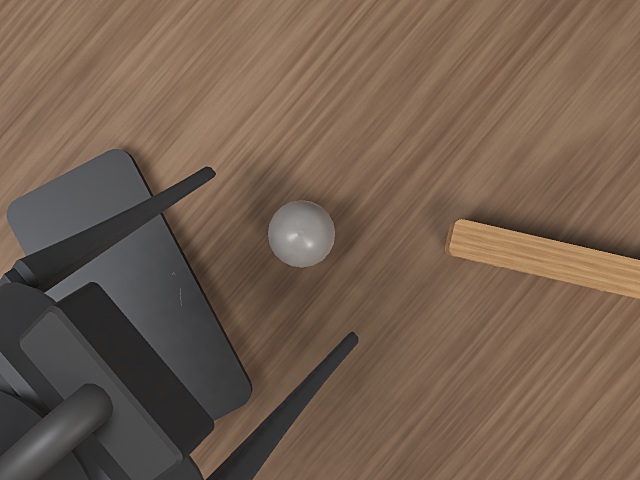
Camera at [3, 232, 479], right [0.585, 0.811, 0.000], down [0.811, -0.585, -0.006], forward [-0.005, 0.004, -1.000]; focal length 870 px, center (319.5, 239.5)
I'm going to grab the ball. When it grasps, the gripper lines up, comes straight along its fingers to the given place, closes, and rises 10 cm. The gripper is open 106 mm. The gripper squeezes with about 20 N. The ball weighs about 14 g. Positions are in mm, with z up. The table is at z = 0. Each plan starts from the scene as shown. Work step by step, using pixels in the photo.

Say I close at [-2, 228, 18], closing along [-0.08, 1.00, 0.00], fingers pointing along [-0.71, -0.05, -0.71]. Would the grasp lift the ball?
Open fingertips: [231, 306] and [384, 177]
Their height above the table: 18 mm
Way in: clear.
The fingers overlap it by 14 mm from their tips.
Width at the pads: 33 mm
Once gripped, the pads press on it about 20° from head-on.
Weight: about 14 g
Center of mass: [301, 233]
The pads can hold that.
Answer: Yes

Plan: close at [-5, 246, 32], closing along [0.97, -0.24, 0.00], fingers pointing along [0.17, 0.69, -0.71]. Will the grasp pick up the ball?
Open fingertips: [294, 119] and [372, 311]
Their height above the table: 32 mm
Way in: clear.
Between the pads: nothing. They close 3 mm to the side of it.
Answer: No

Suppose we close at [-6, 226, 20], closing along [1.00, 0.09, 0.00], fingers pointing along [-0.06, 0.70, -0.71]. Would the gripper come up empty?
Open fingertips: [235, 162] and [367, 314]
Their height above the table: 20 mm
Way in: clear.
The fingers overlap it by 15 mm from their tips.
Width at the pads: 34 mm
Once gripped, the pads press on it about 15° from head-on.
Weight: about 14 g
Center of mass: [301, 233]
The pads can hold that.
Answer: No.

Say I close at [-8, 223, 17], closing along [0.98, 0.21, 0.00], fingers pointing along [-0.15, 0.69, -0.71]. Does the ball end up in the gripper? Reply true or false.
Open fingertips: [220, 171] and [368, 304]
Their height above the table: 17 mm
Way in: clear.
The fingers overlap it by 15 mm from their tips.
Width at the pads: 34 mm
Once gripped, the pads press on it about 15° from head-on.
Weight: about 14 g
Center of mass: [301, 233]
The pads can hold that.
Answer: true

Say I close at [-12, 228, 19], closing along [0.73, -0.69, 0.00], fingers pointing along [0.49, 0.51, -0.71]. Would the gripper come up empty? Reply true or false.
Open fingertips: [283, 326] and [310, 127]
Their height above the table: 19 mm
Way in: clear.
The fingers overlap it by 15 mm from their tips.
Width at the pads: 34 mm
Once gripped, the pads press on it about 20° from head-on.
Weight: about 14 g
Center of mass: [301, 233]
The pads can hold that.
Answer: false
